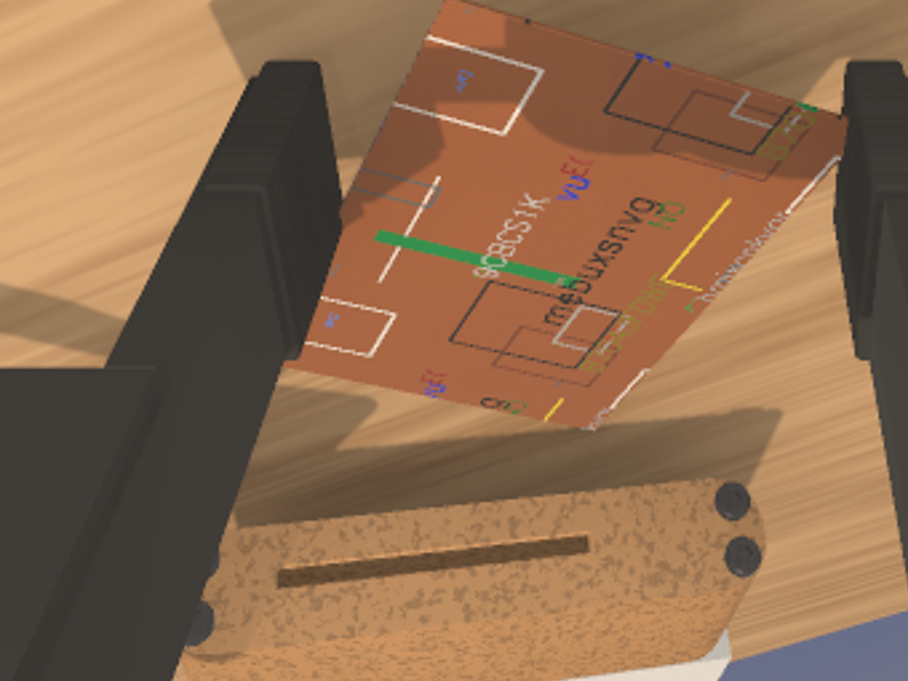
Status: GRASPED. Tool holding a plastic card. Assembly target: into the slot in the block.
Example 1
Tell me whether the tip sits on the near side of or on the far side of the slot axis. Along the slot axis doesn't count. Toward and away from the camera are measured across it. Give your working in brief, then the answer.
Tip at (436, 396), slot at (437, 559)
Gap along the axis ≈ 53.7 mm
Pushed straight in, it lands at (431, 523)
Its miss has a component of 36.6 px to the far side
Scale that way ≈ 5.7 px/mm
Offset = 36.6 / 5.7 = 6.4 mm
=> Far side

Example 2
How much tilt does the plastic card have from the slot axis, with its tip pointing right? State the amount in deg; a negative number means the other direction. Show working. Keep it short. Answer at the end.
Tip at (436, 396)
50 mm back along its center line: (554, 228)
If it were straight, that would be at (443, 225)
The difference has a component of 111.7 px right
At about 7.67 px/mm, that's 111.7 / 7.67 = 14.6 mm
Its rear end leans asin(14.6 / 50) = 17° that way, so its tip points left
=> -17

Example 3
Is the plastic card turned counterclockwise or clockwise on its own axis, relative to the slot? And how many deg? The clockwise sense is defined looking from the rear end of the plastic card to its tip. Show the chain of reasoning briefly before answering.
Across its tip, its midline runs from (274, 362) to (586, 427)
Matched to the slot, that would run from (270, 388) to (586, 403)
So it's rolled about 9° clockwise
=> 9 degrees clockwise

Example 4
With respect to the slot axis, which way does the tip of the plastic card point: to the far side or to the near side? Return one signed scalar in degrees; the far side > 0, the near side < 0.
-1

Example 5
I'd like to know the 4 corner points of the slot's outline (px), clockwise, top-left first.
(278, 568), (587, 533), (589, 550), (277, 587)

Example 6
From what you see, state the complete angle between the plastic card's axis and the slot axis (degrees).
17
